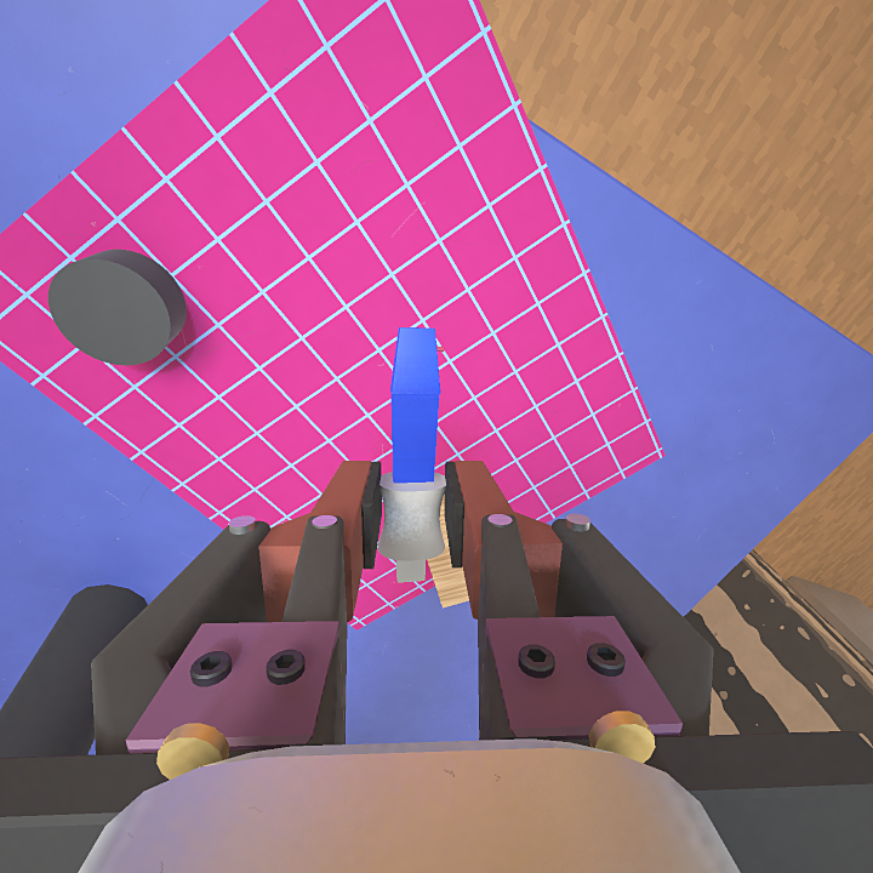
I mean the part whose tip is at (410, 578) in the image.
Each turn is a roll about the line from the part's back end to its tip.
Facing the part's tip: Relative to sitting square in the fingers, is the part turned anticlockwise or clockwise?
clockwise
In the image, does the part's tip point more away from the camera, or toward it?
away
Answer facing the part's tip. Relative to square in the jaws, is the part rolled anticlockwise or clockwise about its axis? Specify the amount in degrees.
7.4° clockwise
